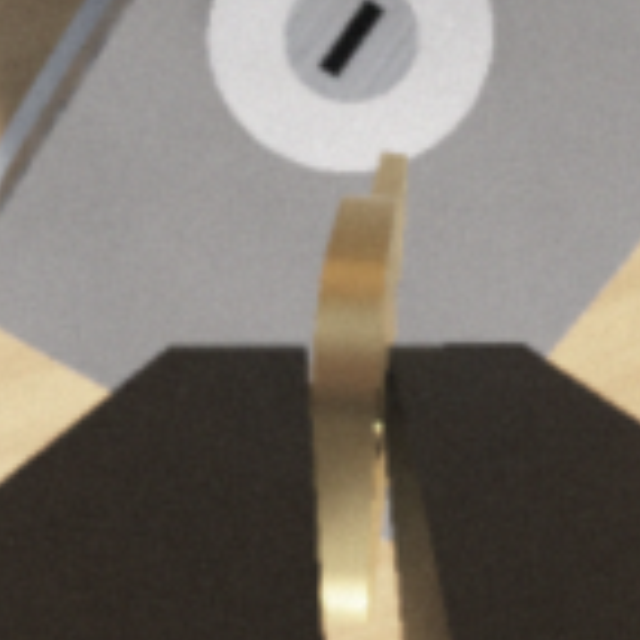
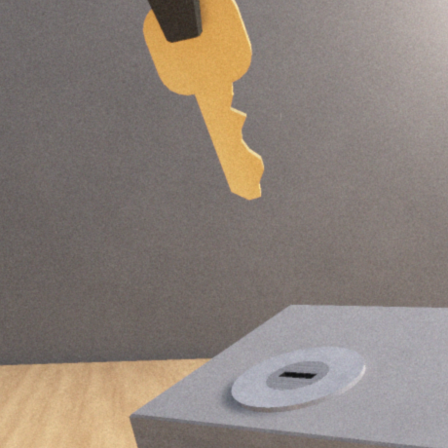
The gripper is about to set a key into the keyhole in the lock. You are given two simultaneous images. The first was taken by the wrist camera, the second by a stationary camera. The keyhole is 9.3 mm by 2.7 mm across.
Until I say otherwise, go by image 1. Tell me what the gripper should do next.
Tilt the key's tail end 6.6° to the right and 7.1° further from the camera, pivoting on its leading end. Twist it 33.4° clockwise, as seen from its tail end. Shift the key 1.0 mm to the left. Then push it straight in.
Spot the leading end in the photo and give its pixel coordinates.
(393, 195)
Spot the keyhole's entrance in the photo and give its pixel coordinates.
(351, 38)
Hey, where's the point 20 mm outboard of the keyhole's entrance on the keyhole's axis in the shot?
(363, 101)
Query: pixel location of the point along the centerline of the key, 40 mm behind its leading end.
(349, 444)
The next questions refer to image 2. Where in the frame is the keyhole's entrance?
(297, 375)
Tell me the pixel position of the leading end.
(255, 196)
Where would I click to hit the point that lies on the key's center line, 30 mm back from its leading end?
(207, 66)
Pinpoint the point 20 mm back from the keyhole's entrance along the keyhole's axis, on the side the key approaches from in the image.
(277, 292)
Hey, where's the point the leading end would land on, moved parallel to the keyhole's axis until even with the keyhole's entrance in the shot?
(297, 373)
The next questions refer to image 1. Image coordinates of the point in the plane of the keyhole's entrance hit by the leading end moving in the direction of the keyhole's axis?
(360, 37)
